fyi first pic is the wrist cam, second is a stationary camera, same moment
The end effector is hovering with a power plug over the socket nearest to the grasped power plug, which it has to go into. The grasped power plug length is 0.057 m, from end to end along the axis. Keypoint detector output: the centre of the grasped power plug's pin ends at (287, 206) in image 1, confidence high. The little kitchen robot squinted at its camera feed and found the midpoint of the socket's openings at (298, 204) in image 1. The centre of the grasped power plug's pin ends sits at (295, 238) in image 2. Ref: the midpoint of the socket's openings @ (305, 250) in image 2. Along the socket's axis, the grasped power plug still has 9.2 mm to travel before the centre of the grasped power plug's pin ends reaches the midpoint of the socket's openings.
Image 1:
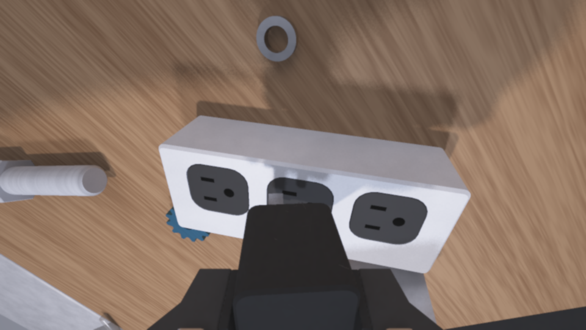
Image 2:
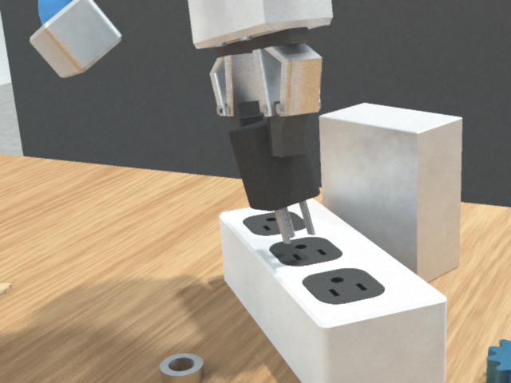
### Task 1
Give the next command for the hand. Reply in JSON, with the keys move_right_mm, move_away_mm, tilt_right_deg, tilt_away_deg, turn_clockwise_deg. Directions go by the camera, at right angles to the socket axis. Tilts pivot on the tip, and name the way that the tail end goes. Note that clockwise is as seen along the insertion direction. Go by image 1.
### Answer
{"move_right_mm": 5.2, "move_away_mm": 5.5, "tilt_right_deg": -13, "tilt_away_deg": 11, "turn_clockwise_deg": 3}
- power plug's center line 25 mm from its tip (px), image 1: (290, 243)
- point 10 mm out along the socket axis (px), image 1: (295, 218)
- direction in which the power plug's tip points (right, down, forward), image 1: [-0.07, -0.42, 0.91]
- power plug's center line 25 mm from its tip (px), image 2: (280, 187)
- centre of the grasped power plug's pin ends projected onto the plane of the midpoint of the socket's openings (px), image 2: (296, 256)
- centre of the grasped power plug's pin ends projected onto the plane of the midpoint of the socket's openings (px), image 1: (291, 193)
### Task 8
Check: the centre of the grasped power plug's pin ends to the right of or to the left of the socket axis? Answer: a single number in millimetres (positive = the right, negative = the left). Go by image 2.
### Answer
-4.3
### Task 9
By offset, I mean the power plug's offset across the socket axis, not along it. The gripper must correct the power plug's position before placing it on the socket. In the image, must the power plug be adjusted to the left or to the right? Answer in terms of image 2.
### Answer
To the right
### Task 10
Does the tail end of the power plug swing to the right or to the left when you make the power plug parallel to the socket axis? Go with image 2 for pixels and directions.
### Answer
right
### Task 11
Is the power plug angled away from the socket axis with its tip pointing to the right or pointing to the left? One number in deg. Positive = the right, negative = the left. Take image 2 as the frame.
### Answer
13
